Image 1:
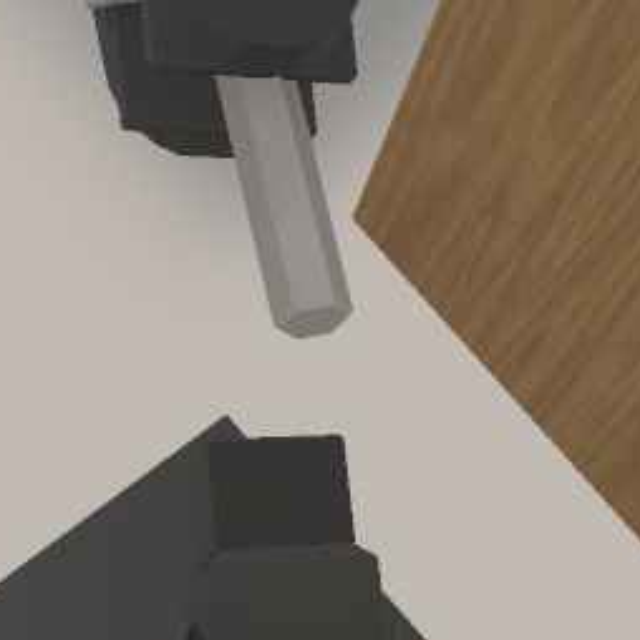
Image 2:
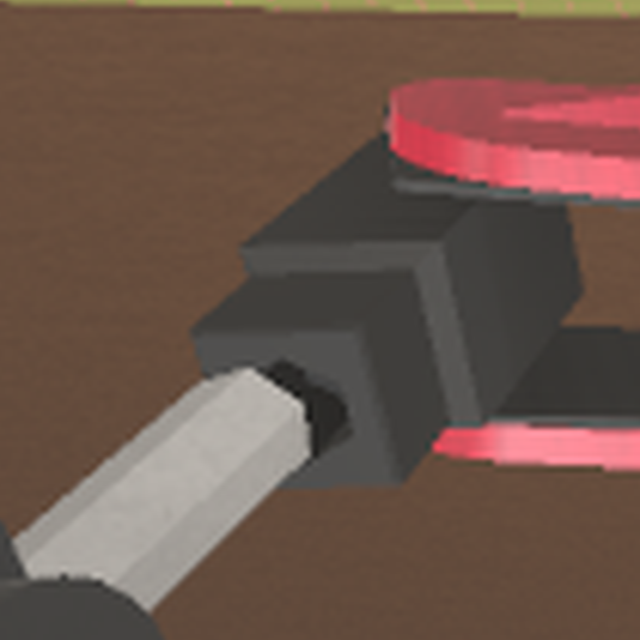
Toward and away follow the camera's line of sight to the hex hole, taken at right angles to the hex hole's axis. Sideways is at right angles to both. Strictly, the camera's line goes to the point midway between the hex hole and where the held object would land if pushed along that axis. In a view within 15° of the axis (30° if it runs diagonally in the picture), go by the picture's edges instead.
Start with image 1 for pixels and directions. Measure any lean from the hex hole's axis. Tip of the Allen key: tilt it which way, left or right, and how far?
6° to the left
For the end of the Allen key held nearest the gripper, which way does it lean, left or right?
left
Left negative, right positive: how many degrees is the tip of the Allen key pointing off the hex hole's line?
6°
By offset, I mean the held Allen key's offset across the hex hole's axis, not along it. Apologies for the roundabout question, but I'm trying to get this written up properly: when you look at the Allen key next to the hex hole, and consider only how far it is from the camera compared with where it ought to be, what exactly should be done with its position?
Move it farther from the camera
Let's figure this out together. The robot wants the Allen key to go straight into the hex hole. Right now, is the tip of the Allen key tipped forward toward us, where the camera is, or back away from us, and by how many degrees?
Forward toward us, 7 degrees.
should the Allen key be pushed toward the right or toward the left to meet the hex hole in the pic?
toward the left
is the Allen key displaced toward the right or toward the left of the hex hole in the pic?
toward the right
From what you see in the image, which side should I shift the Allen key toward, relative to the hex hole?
The left
